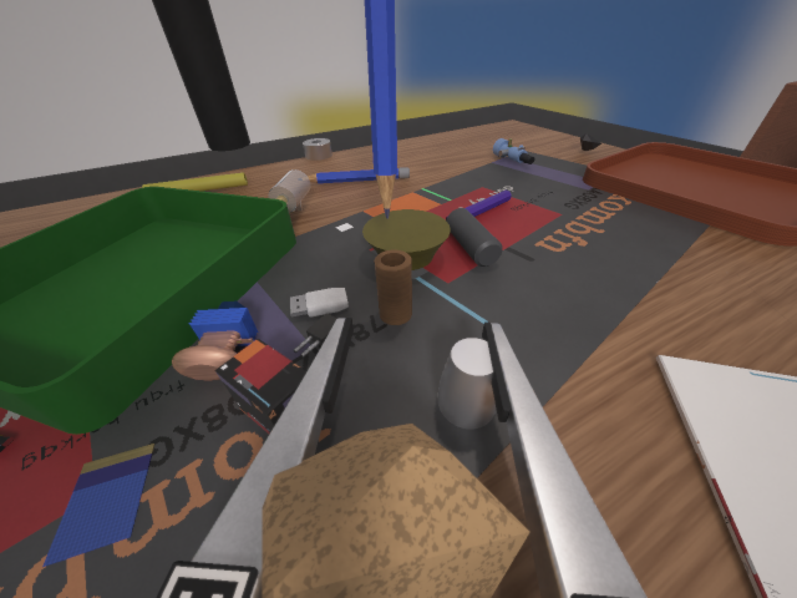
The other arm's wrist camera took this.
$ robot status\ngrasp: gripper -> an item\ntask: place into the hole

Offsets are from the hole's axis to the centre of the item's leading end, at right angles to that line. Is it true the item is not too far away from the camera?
No
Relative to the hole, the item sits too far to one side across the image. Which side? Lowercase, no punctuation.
left
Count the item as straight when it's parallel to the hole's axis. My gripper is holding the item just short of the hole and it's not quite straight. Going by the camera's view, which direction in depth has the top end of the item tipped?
Away from the camera
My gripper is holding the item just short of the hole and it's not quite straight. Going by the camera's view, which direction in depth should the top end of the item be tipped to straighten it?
Toward the camera
